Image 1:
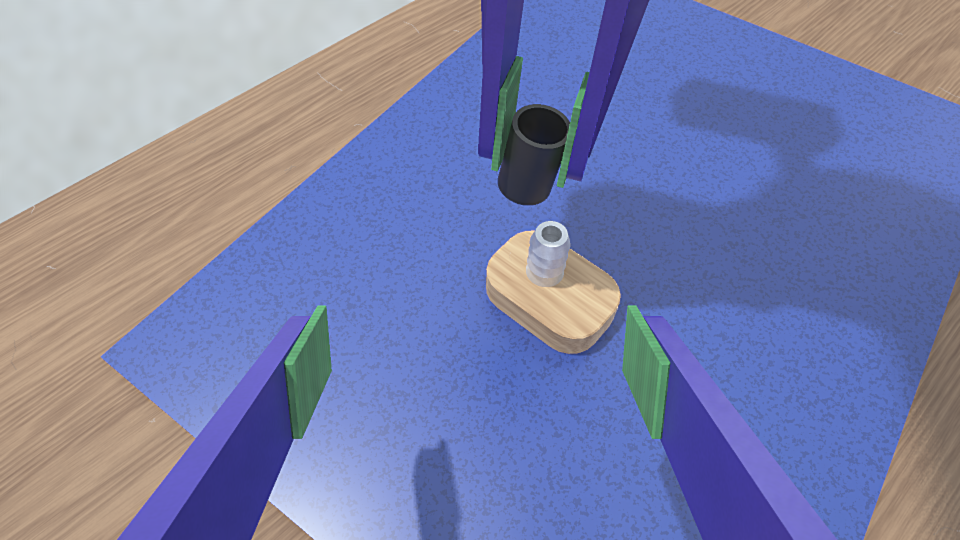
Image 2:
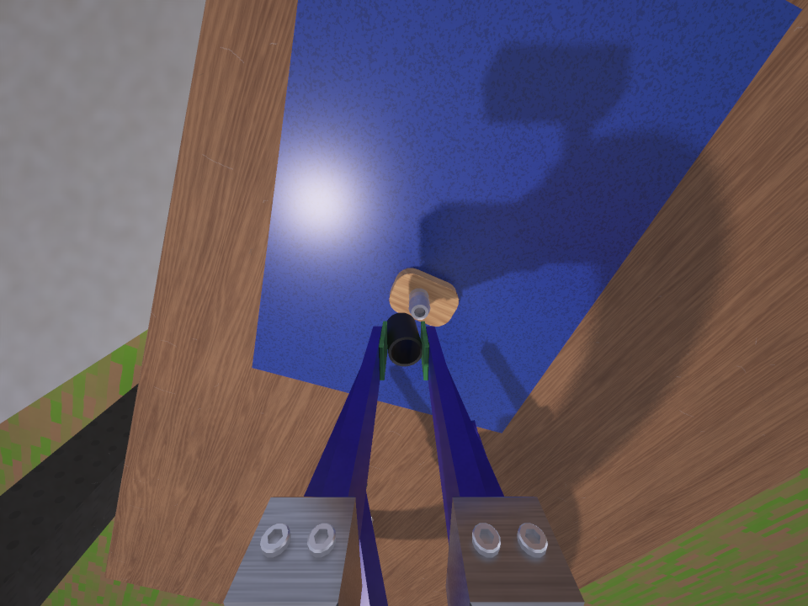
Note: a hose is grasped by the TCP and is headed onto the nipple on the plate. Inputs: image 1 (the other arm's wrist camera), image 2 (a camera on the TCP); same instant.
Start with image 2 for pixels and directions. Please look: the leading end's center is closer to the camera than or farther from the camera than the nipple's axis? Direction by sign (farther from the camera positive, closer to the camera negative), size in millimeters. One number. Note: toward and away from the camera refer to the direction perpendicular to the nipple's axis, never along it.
-1.9

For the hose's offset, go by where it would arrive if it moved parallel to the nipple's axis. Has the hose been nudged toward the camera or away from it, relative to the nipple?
Toward it

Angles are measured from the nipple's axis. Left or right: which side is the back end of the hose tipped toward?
Right

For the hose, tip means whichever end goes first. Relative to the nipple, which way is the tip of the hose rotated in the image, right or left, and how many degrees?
Left, 7 degrees
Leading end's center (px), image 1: (524, 184)
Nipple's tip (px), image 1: (551, 233)
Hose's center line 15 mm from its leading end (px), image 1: (533, 153)
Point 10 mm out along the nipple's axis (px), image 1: (554, 216)
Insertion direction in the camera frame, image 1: [-0.01, 0.56, 0.83]
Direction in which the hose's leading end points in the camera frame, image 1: [-0.14, 0.54, 0.83]
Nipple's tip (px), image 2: (419, 312)
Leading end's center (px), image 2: (400, 325)
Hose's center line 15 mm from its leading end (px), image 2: (403, 339)
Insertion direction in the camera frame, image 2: [0.02, -0.44, 0.90]
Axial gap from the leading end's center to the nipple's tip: 20.3 mm
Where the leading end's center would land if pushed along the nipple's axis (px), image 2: (401, 310)
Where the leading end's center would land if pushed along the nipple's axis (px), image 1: (520, 222)
